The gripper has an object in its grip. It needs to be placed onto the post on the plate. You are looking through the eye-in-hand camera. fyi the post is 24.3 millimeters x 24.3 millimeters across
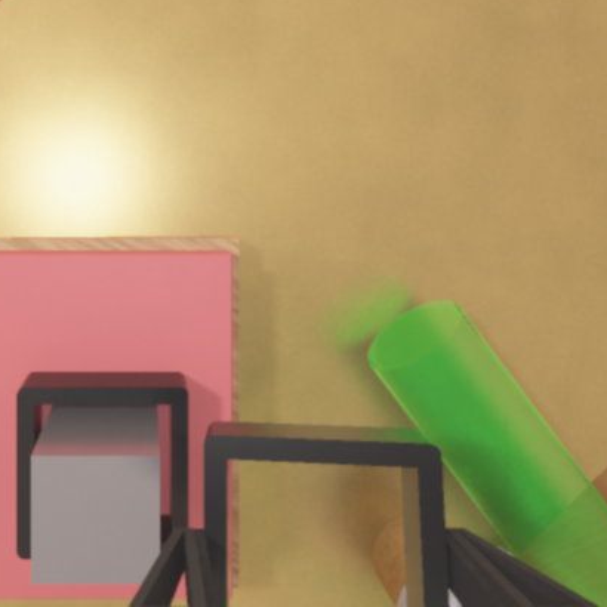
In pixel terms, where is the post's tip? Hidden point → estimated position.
(95, 520)
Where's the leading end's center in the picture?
(314, 535)
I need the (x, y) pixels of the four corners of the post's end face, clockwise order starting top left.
(31, 455), (160, 455), (160, 584), (31, 584)
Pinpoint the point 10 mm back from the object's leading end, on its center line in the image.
(321, 557)
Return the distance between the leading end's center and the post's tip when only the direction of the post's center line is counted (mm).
8.6 mm
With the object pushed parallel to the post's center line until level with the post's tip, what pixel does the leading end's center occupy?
(303, 512)
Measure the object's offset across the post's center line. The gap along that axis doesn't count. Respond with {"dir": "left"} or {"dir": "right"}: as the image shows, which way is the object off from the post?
{"dir": "right"}
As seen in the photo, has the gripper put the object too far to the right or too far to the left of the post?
It has put it too far to the right.
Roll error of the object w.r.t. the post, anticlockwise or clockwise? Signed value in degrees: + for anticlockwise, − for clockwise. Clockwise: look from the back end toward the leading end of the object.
0
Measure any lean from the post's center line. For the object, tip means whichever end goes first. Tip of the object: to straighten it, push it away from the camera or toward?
Toward
